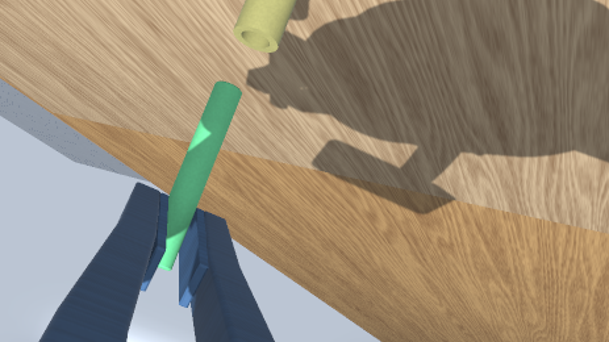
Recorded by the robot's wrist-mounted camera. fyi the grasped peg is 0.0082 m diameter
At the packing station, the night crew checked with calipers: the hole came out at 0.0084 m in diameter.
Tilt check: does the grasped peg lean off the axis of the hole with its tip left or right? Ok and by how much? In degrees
0°

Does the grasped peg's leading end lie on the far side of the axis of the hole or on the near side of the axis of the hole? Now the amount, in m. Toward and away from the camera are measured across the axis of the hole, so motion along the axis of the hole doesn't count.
far side, 0.008 m

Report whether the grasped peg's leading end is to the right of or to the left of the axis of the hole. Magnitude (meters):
left, 0.002 m

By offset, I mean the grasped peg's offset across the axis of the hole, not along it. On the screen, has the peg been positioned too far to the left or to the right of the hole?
It has been positioned too far to the left.

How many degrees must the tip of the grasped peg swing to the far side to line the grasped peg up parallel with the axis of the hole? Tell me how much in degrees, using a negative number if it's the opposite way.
0

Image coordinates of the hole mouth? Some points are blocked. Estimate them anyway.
(255, 39)

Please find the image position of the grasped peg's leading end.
(229, 87)

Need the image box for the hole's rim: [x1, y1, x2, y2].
[241, 30, 269, 47]

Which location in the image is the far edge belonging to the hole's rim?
(253, 45)

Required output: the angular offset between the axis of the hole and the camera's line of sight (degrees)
66°

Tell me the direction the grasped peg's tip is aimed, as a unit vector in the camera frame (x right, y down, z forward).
[0.35, -0.92, 0.19]

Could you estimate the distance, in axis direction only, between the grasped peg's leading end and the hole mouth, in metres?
0.013 m

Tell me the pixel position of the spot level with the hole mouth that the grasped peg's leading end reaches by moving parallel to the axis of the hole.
(245, 47)

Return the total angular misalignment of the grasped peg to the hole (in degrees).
0°
